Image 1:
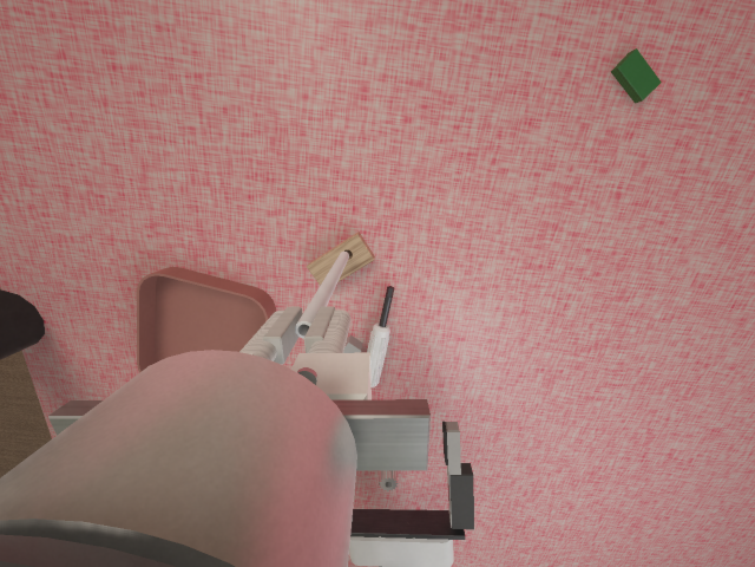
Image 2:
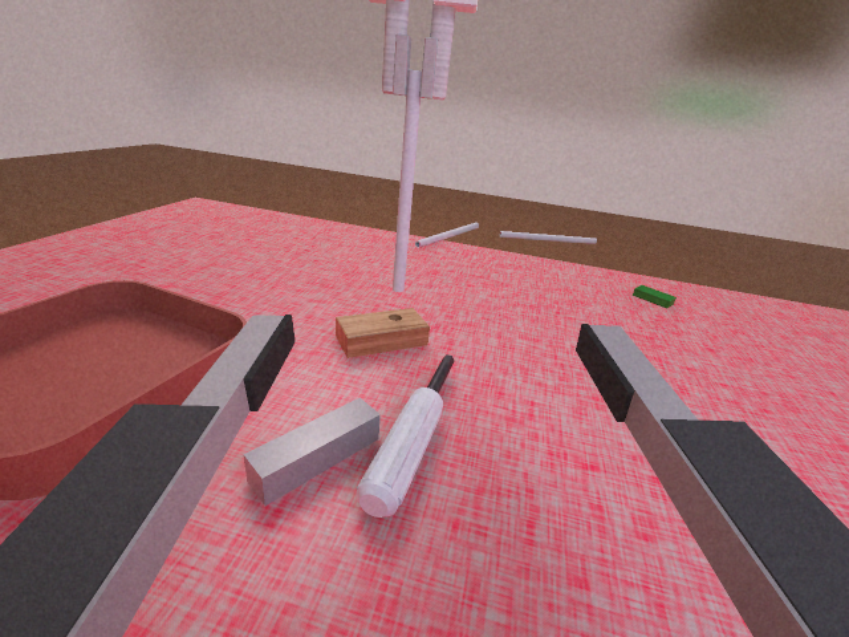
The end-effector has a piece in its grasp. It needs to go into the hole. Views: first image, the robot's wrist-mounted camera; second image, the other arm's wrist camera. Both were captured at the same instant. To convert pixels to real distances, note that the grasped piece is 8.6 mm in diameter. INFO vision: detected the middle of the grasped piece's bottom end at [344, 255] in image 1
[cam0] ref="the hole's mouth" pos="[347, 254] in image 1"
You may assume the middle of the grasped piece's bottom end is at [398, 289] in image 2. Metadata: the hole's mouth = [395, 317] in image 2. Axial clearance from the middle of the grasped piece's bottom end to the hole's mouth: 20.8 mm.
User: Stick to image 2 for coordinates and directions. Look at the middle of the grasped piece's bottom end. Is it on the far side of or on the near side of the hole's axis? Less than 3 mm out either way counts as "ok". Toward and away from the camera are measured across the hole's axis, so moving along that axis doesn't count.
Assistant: Far side

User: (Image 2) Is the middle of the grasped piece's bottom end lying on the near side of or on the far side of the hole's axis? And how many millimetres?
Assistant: Far side, 3.9 mm
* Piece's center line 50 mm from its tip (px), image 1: [335, 271]
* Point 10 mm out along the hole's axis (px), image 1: [346, 257]
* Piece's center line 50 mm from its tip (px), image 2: [403, 221]
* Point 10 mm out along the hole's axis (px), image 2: [396, 305]
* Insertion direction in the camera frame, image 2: [-0.10, 0.88, 0.47]
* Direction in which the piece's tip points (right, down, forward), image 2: [-0.10, 0.88, 0.47]
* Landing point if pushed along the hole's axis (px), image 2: [396, 314]
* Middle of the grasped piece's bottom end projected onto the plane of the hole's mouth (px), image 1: [347, 250]
